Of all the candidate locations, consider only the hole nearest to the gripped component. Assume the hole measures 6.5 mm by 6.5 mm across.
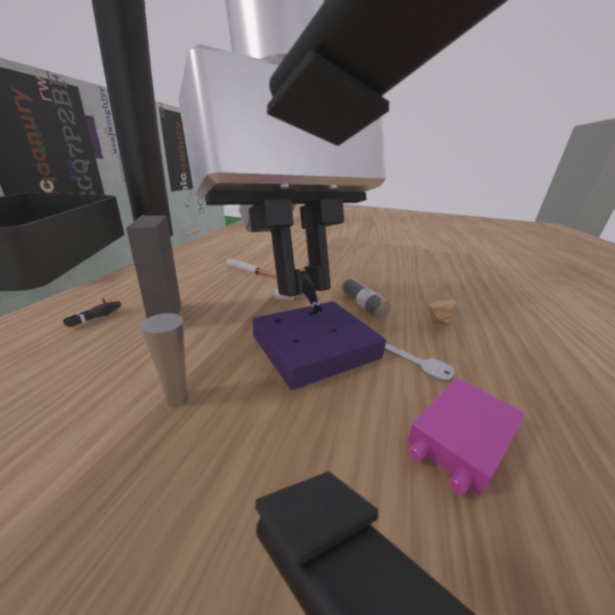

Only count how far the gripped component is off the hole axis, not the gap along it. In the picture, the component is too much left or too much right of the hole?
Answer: Too much right

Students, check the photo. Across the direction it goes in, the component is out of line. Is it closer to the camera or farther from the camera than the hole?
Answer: Closer

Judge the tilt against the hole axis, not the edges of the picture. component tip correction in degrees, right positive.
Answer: -21

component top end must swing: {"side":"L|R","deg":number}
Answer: {"side":"R","deg":21}

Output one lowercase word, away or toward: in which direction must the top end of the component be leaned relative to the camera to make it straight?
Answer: away
